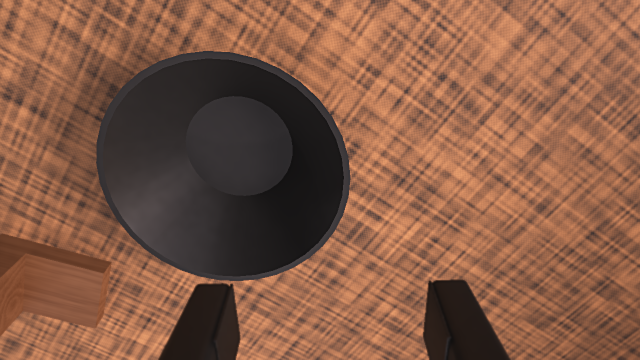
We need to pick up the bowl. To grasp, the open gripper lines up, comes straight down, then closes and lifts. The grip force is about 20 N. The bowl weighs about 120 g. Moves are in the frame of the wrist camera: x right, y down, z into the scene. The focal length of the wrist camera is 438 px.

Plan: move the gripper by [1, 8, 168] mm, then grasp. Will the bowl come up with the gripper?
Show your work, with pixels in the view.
Open fingertips: [286, 246] and [364, 245]
Their height above the table: 21 mm
Way in: a finger hits the bowl at [282, 266].
Answer: No.

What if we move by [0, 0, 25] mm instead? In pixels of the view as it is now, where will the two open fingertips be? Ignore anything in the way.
[251, 288] and [407, 286]

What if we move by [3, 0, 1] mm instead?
[247, 310] and [434, 307]

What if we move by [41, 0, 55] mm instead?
[365, 270] and [494, 268]

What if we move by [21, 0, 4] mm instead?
[314, 306] and [497, 304]
